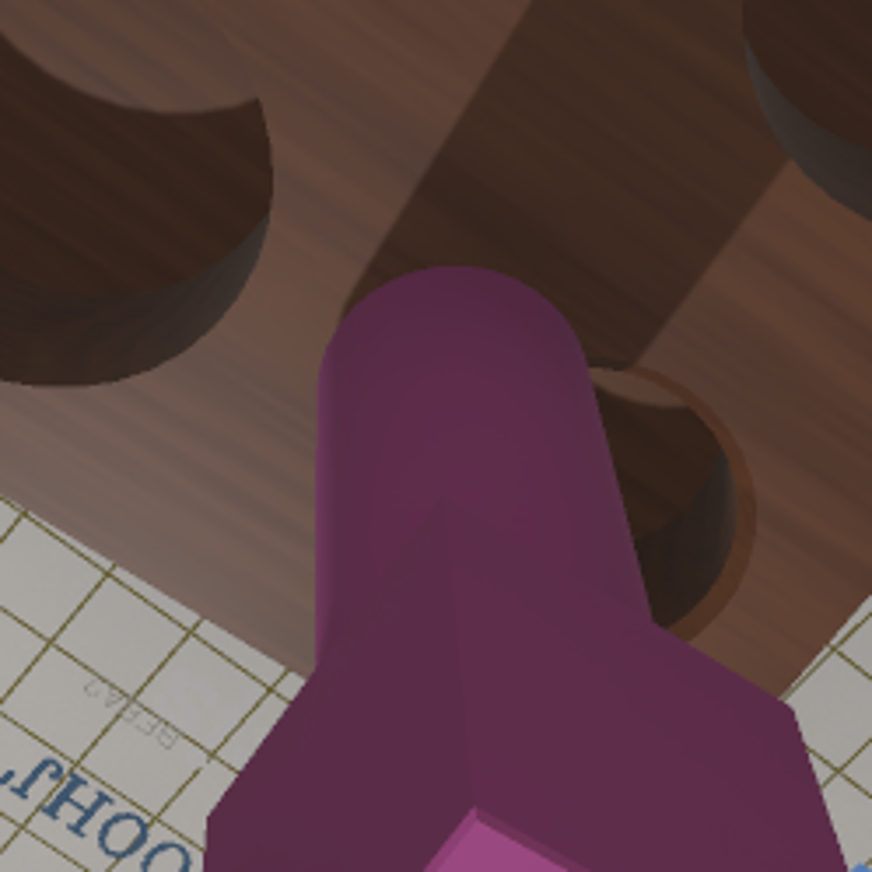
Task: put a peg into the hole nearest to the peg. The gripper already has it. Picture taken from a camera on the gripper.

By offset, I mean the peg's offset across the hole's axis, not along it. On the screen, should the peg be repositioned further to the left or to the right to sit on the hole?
It should be repositioned further to the right.
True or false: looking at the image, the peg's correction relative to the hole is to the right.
True
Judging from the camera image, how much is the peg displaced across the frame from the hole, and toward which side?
14 mm toward the left
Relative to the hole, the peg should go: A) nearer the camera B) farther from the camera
B
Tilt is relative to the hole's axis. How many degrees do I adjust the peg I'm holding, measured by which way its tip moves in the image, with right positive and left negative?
5°
